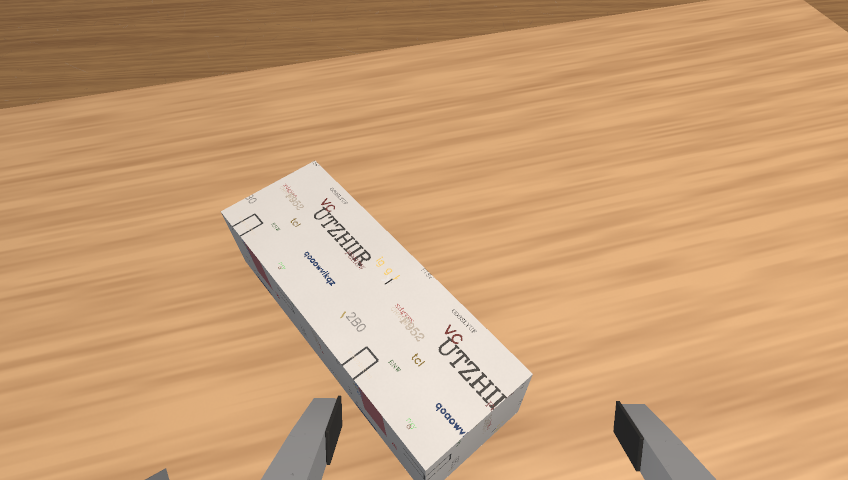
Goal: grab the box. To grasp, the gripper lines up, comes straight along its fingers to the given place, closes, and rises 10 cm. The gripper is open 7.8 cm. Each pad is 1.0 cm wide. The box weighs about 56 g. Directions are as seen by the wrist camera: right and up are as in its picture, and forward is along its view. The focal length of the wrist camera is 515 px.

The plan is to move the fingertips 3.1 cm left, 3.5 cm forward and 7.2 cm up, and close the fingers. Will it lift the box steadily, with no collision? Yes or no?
No
